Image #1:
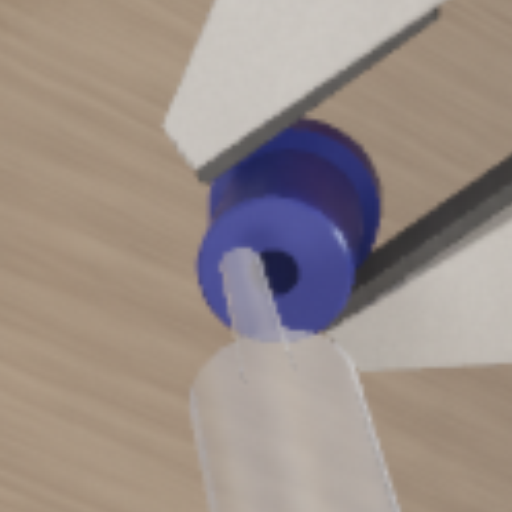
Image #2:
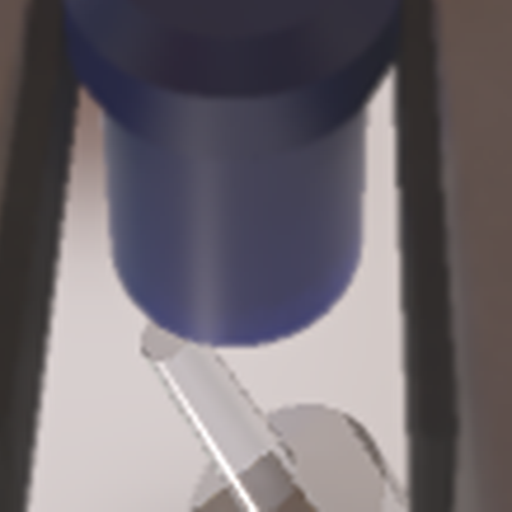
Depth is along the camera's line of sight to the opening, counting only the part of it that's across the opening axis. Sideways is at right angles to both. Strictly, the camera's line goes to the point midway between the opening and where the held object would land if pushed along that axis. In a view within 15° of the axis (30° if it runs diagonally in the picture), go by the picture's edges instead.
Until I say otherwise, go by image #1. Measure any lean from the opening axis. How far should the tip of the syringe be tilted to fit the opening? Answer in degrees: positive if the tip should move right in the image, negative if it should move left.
+20°
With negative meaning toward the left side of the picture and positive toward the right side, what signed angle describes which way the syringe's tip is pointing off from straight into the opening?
-20°
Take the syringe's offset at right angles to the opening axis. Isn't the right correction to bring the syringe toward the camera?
No
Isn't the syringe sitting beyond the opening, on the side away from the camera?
No
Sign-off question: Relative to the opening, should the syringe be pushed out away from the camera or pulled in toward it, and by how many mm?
Out away from the camera, 3 mm
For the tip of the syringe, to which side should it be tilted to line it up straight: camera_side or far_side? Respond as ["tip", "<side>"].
["tip", "far_side"]
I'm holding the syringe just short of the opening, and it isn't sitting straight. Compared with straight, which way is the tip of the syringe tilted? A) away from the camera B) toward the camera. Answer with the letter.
B
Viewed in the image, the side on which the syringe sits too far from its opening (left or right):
Left
